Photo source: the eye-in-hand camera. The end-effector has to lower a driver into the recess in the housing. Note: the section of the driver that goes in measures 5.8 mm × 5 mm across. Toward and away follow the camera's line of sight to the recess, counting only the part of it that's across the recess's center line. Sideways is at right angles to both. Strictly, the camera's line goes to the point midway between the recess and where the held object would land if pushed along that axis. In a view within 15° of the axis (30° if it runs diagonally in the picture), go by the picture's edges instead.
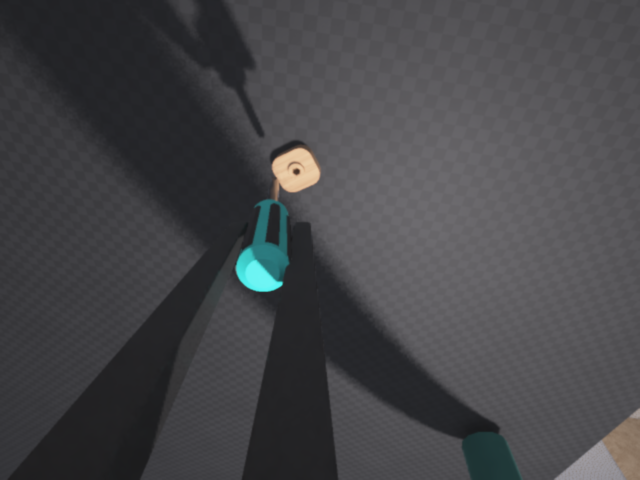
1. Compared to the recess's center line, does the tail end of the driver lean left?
no
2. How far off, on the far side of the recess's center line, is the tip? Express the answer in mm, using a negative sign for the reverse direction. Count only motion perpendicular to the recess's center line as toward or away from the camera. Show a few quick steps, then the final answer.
Tip at [274, 180], recess at [296, 171]
Gap along the axis ≈ 34.3 mm
Pushed straight in, it lands at [284, 162]
Its miss has a component of 2.6 px toward the camera
Scale that way ≈ 1.26 px/mm
Offset = 2.6 / 1.26 = 2.1 mm
So: -2.1
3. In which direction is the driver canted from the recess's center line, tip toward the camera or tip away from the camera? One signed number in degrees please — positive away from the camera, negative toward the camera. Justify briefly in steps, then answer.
If it were straight, the driver would be seen about 26° from end-on
It's seen about 13° from end-on
Its tail end leans 26 - 13 = 13° toward the camera, so its tip points away from the camera
So: 13
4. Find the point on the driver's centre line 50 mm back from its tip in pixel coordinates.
[271, 204]
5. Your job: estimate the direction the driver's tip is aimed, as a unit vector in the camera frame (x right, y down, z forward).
[-0.11, -0.37, 0.92]
